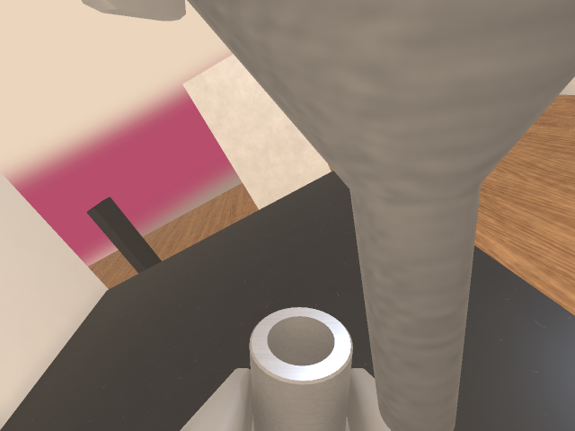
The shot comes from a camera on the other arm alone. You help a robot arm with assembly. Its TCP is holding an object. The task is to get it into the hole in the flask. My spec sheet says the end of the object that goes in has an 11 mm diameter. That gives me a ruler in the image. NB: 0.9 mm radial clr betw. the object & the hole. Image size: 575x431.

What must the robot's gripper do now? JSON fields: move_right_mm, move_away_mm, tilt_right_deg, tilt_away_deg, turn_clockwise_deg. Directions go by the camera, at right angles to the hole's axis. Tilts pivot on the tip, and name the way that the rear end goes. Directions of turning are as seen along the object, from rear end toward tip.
{"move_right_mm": -17.4, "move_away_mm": 15.4, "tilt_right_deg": 9, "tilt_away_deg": 2, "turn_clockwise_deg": 0}
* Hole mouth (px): (300, 338)
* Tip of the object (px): (415, 407)
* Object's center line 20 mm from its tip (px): (412, 268)
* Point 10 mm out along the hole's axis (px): (301, 293)
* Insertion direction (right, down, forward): [0.00, 0.94, 0.35]
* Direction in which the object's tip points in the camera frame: [0.16, 0.93, 0.34]
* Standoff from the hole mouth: 6.8 mm
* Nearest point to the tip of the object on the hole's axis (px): (301, 308)
